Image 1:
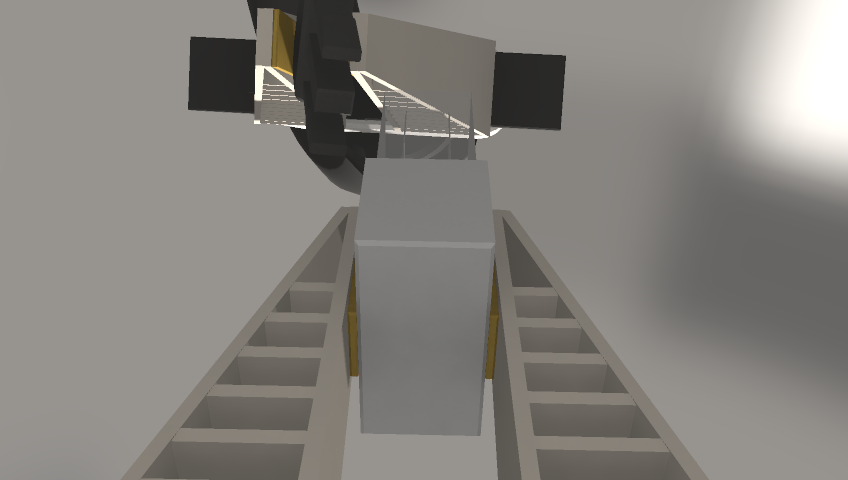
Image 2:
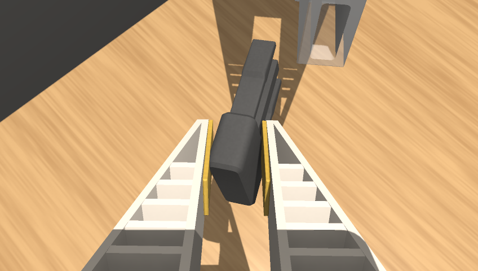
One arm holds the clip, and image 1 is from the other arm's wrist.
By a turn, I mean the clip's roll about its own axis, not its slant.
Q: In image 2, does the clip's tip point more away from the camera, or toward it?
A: away
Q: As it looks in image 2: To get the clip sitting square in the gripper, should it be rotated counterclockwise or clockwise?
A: clockwise
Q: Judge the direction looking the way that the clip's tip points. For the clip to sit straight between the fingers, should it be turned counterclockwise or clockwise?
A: clockwise
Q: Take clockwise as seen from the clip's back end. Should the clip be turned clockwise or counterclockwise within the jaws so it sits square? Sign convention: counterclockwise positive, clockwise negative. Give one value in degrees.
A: -10
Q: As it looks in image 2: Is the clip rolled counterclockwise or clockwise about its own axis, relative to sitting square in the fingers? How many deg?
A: counterclockwise, 10 degrees
